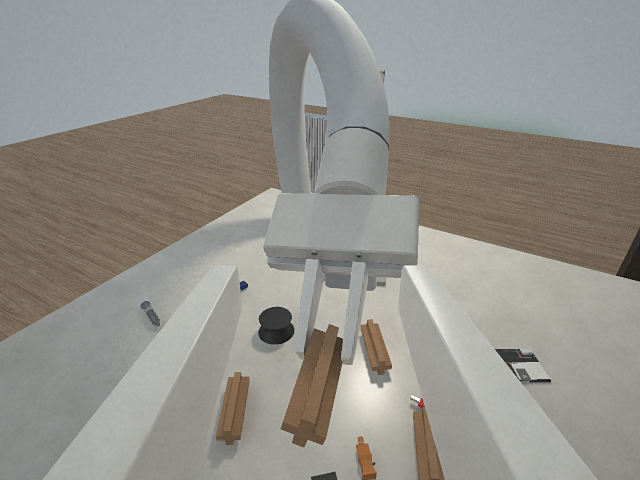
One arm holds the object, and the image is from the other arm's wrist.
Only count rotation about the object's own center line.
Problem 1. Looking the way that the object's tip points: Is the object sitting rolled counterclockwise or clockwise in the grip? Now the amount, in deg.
19.4° counterclockwise
